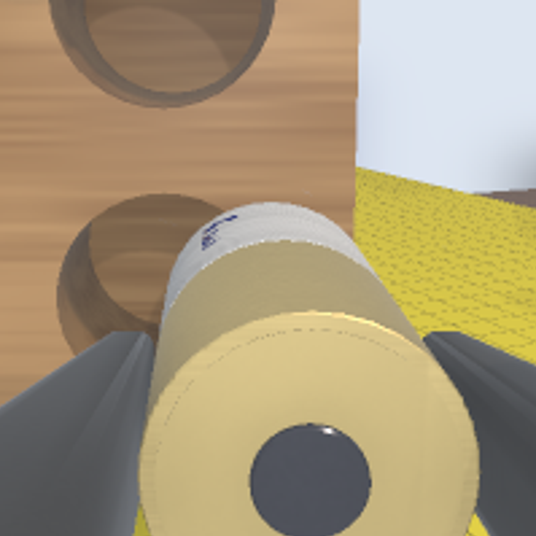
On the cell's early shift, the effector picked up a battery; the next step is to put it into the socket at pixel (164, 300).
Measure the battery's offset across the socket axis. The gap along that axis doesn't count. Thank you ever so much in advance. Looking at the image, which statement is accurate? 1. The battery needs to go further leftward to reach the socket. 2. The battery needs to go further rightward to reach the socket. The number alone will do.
1
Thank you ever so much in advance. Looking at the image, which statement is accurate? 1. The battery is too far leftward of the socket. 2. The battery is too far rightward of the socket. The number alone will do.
2
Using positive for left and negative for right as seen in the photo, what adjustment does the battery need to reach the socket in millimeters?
+16.8 mm
